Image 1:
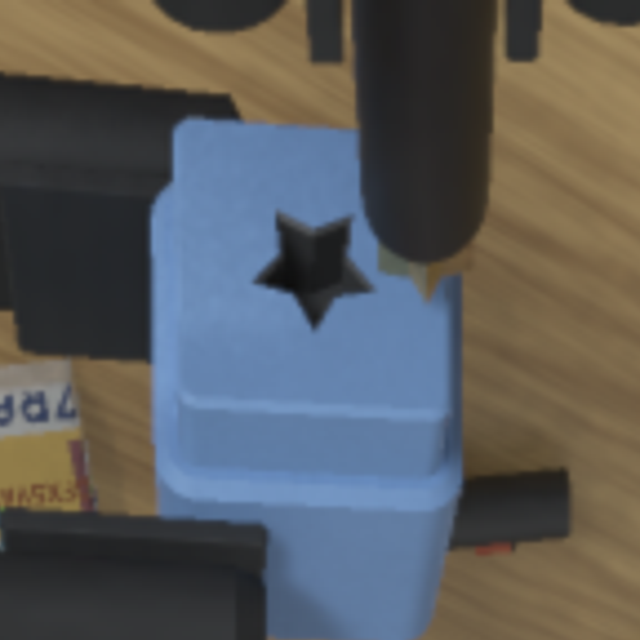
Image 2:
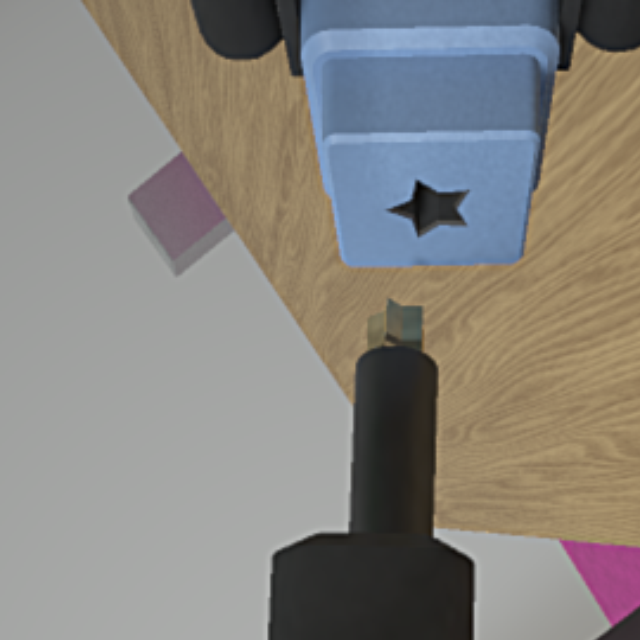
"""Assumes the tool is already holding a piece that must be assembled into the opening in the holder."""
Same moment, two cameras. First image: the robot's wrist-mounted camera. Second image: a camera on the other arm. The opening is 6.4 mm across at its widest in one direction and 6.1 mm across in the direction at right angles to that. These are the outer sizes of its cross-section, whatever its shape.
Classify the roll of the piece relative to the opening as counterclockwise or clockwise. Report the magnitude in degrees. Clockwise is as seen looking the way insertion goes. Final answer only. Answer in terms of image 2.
1° counterclockwise

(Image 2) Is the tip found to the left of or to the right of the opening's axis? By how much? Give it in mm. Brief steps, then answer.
Tip at (398, 316), opening at (431, 209)
Gap along the axis ≈ 5.6 mm
Pushed straight in, it lands at (398, 254)
Its miss has a component of 34.1 px left
Scale that way ≈ 11.58 px/mm
Offset = 34.1 / 11.58 = 2.9 mm
=> 2.9 mm left

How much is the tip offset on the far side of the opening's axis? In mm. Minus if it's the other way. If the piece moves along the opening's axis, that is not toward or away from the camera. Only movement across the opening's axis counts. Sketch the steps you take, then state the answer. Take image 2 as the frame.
Image 2: tip at (398, 316), opening at (431, 209)
Image 1: tip at (425, 256), opening at (314, 266)
Let g be the gap along the axis, d the offset away from image 2's camera, and s the offset to the right in image 2
s ≈ -2.9 mm
In image 2 it looks 7.9 mm out along the axis: 0.83 g + 0.55 d + 0.01 s = 7.9
In image 1 it looks 6.1 mm across the axis (right is positive): 1.0 d - 0.06 s = 6.1
Solving: g = 5.6 mm, d = 5.9 mm
=> 5.9

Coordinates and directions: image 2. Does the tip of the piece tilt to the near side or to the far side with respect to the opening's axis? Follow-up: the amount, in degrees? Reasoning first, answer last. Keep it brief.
Tip at (398, 316)
10 mm back along its center line: (395, 422)
If it were straight, that would be at (400, 428)
The difference has a component of 5.6 px to the near side
At about 4.95 px/mm, that's 5.6 / 4.95 = 1.1 mm
Its back end leans asin(1.1 / 10) = 6° that way, so its tip points to the far side
=> 6° to the far side

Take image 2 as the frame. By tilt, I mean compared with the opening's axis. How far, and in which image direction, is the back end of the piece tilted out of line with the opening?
2° to the left

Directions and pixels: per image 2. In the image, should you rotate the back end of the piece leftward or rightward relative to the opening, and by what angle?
Rightward, 2°
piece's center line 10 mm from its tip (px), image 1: (424, 118)
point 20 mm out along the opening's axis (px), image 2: (434, 450)
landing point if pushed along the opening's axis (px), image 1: (415, 325)

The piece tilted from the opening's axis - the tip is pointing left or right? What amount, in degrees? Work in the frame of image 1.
6° right

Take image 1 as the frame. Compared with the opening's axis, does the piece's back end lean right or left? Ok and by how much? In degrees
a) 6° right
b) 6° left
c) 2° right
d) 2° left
b
